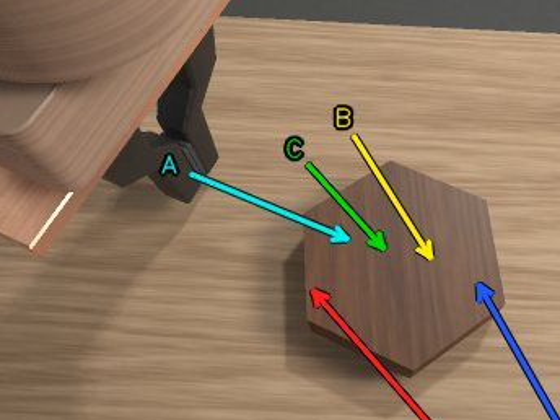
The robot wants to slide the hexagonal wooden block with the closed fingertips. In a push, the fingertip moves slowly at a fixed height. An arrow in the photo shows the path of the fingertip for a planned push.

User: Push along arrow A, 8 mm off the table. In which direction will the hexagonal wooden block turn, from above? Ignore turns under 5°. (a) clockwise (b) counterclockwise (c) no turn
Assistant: c

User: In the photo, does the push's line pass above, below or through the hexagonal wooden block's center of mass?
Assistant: Through it

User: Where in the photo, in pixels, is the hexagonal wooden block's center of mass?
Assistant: [399, 265]
